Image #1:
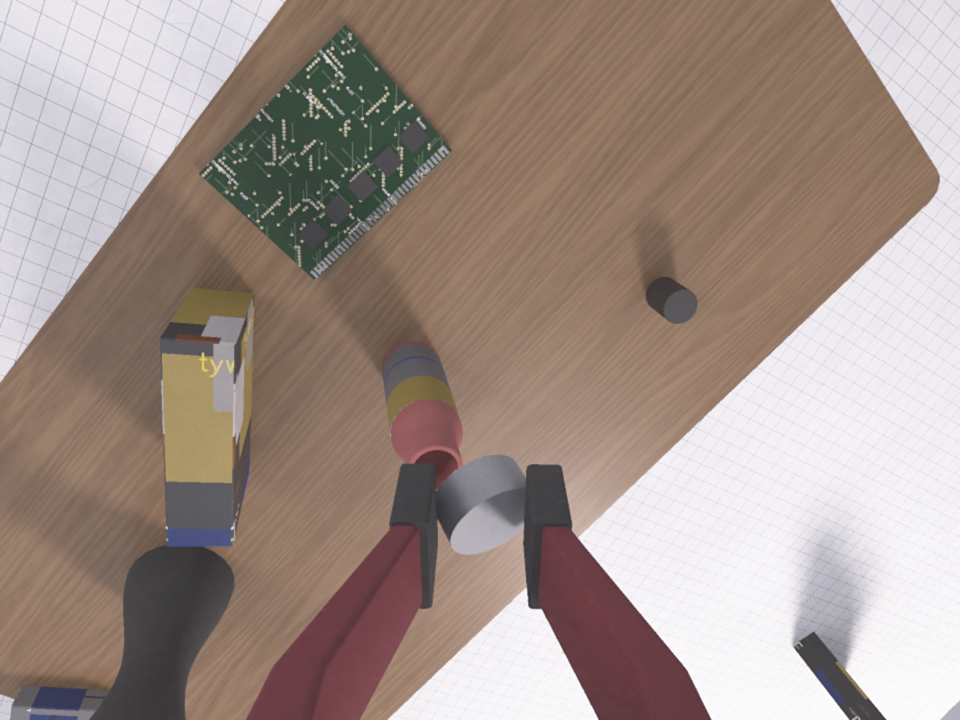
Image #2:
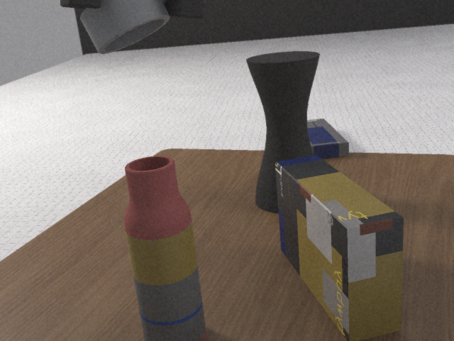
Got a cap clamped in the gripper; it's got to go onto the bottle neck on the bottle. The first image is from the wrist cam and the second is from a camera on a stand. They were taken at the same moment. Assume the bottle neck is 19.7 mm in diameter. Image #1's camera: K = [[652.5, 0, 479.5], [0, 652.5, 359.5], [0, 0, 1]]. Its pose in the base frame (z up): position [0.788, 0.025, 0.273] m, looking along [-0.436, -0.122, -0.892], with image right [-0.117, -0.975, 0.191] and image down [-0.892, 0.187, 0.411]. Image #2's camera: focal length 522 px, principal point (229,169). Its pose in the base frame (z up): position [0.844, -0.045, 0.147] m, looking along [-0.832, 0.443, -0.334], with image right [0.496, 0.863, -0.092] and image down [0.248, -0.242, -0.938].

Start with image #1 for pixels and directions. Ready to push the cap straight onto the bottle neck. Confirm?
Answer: No. Tilt the cap's tail end 12° left and 21° to the near side, pivoting on its leading end. Move the cap 10.1 mm left and 26.7 mm to the far side. Then guide it straight on.
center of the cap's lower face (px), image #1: (475,487)
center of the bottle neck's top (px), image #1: (435,469)
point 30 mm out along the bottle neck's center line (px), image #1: (448,524)
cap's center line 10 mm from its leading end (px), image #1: (493,517)
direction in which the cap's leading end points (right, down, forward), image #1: [-0.44, -0.63, 0.63]
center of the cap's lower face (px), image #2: (134,35)
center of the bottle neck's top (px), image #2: (149,163)
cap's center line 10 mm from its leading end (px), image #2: (119,5)
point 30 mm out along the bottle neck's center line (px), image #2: (138,88)
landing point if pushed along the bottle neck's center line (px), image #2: (157,188)
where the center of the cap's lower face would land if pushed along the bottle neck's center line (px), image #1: (446,396)
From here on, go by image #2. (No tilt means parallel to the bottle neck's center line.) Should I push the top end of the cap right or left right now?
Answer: Right
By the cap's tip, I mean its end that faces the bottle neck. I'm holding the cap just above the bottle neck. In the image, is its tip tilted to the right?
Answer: Yes
